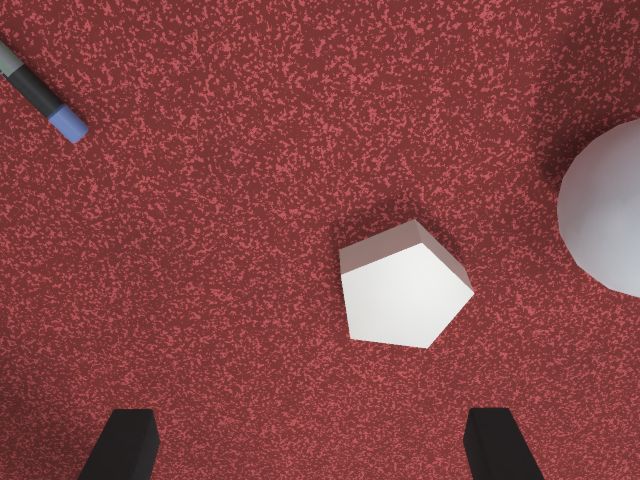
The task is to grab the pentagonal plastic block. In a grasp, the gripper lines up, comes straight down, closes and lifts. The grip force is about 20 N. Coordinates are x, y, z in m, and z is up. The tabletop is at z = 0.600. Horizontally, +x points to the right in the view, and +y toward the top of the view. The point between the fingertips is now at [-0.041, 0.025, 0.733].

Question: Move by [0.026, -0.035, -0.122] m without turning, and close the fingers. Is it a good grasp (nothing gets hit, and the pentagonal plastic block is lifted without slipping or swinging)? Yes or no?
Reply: No

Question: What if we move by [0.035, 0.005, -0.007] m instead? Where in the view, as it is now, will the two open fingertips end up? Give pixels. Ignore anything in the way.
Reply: [323, 387] and [623, 385]

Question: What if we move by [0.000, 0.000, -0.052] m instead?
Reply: [199, 279] and [424, 279]

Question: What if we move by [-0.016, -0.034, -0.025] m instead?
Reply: [139, 434] and [371, 433]

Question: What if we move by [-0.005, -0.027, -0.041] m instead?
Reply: [187, 374] and [405, 373]
